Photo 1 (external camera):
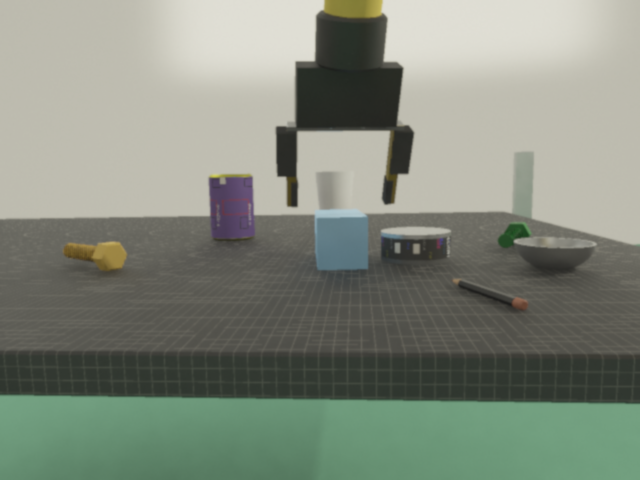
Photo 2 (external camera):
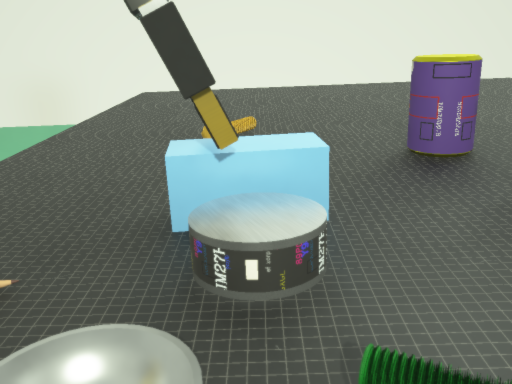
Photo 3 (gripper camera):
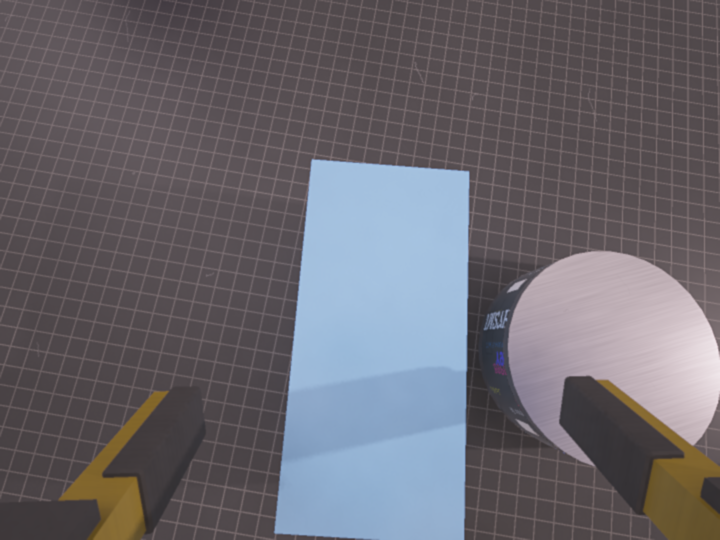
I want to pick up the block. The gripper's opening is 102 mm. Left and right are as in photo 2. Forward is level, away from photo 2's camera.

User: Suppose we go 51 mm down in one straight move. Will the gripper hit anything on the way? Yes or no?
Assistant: Yes
